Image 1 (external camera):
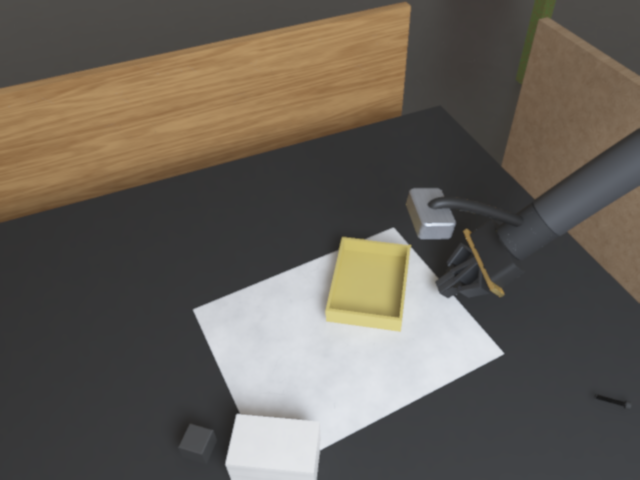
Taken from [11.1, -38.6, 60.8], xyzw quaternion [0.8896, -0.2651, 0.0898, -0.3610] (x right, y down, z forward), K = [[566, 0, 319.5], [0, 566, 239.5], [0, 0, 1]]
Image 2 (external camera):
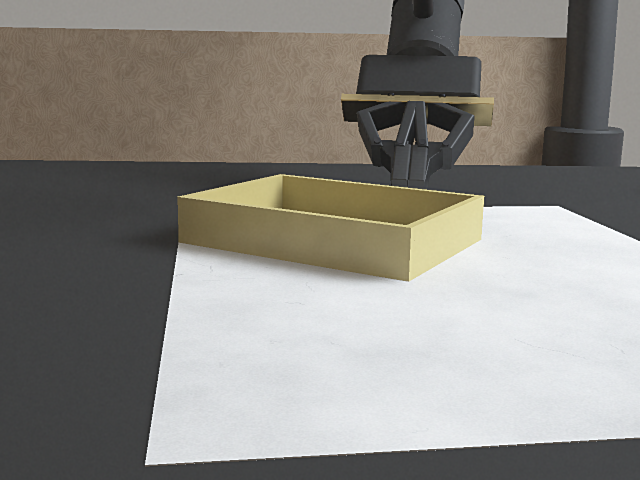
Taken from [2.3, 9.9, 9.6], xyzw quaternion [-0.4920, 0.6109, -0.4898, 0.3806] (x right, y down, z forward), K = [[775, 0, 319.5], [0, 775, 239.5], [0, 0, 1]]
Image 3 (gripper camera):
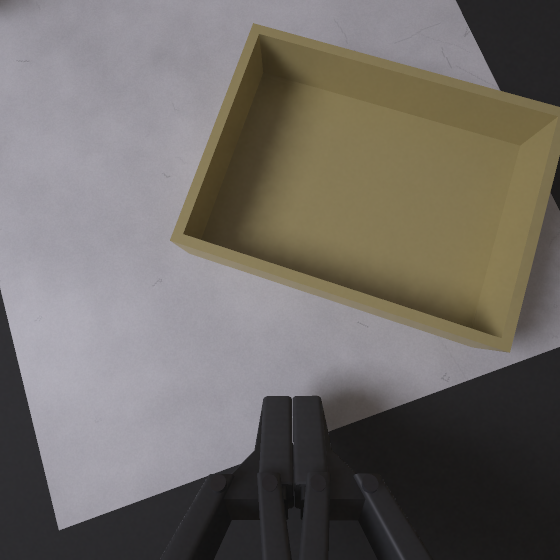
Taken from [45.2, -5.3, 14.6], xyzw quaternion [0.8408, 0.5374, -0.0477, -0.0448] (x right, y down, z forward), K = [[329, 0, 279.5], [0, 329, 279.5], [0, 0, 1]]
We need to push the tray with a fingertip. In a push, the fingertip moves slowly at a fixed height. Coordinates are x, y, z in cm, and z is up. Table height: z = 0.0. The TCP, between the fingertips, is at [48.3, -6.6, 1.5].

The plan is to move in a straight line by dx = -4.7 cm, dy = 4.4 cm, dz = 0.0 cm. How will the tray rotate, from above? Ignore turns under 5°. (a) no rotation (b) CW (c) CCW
a
